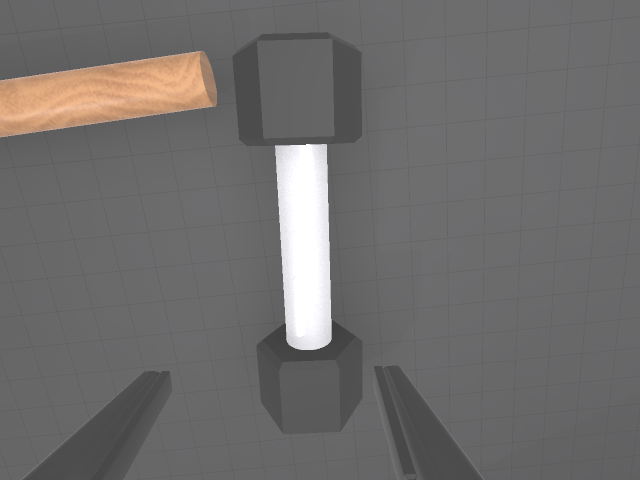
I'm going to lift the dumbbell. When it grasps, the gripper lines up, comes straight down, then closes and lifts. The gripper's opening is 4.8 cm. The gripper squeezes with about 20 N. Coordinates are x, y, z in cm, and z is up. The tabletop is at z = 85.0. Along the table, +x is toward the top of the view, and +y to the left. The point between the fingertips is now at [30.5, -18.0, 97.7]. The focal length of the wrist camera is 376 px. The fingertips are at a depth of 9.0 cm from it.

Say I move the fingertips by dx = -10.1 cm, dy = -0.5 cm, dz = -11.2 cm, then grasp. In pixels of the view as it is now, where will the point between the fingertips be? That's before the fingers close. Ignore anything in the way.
[305, 411]

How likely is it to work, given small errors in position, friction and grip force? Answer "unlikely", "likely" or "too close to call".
unlikely

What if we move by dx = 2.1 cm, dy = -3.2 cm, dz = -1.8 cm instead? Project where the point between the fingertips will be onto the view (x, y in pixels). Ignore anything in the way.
[395, 269]

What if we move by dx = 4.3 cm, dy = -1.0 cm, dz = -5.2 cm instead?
[313, 175]

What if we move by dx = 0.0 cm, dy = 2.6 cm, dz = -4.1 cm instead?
[208, 306]
